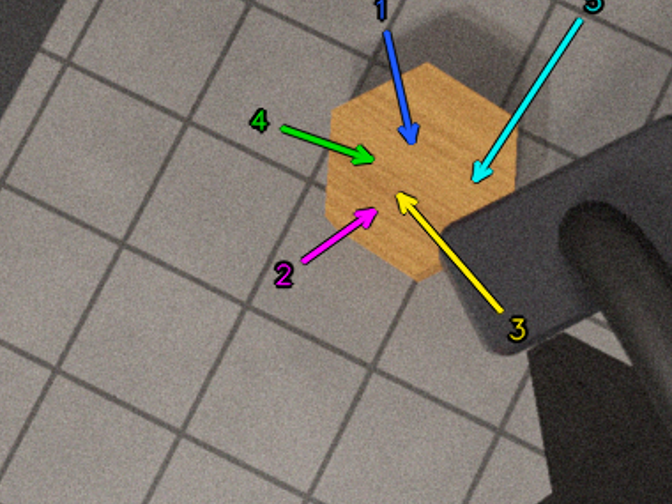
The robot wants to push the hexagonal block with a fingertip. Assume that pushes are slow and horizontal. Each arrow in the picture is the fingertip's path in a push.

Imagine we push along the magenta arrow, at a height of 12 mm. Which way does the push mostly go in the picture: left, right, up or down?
right

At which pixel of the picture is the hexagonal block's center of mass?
(422, 176)

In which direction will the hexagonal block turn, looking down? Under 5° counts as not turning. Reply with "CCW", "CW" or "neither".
neither
